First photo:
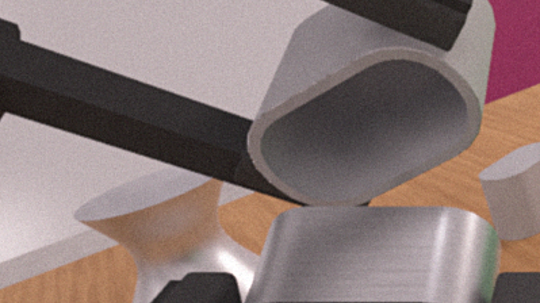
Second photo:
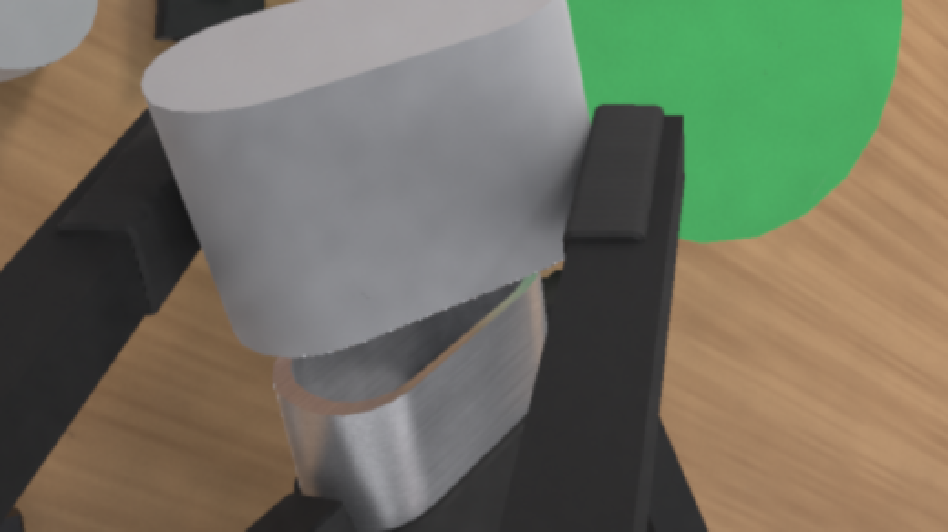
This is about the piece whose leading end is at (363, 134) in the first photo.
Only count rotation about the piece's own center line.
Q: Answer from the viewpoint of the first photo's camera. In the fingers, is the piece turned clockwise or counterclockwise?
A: clockwise

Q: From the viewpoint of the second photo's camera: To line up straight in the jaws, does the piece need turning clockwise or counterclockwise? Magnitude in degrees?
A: 30 degrees clockwise
